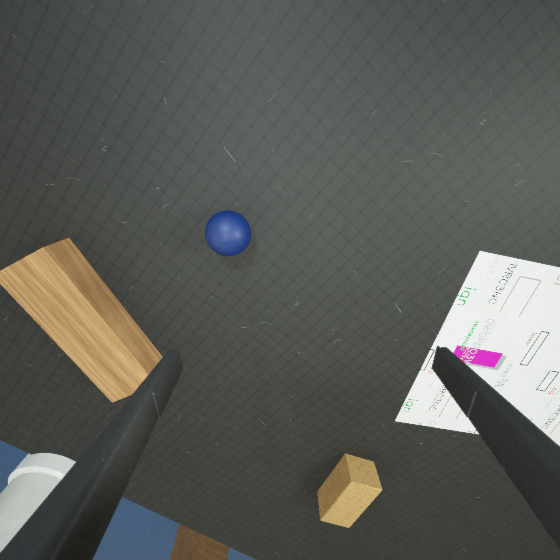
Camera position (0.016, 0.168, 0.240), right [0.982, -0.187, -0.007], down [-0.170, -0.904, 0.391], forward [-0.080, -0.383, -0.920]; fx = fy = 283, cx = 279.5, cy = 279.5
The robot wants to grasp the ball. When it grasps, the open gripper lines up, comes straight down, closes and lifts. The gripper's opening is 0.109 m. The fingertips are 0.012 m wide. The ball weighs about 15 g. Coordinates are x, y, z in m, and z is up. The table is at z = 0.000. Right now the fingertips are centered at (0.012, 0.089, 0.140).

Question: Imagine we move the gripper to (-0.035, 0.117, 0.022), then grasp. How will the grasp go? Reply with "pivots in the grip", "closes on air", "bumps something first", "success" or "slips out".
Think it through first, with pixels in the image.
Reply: Open fingertips: (163, 241) and (300, 240)
Their height above the table: 0.022 m
Way in: clear.
The fingers overlap it by 0.014 m from their tips.
Width at the pads: 0.034 m
Once gripped, the pads press on it about 10° from head-on.
Weight: about 15 g
Center of mass: (228, 233), 0.005 m horizontally from the middle of where it's gripped
The pads can hold that.
Answer: success

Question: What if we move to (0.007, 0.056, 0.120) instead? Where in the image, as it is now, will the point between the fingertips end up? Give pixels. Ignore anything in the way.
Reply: (304, 383)

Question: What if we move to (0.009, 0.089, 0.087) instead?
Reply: (295, 301)

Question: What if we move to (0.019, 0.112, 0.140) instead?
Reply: (315, 307)

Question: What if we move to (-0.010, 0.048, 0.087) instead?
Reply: (278, 359)
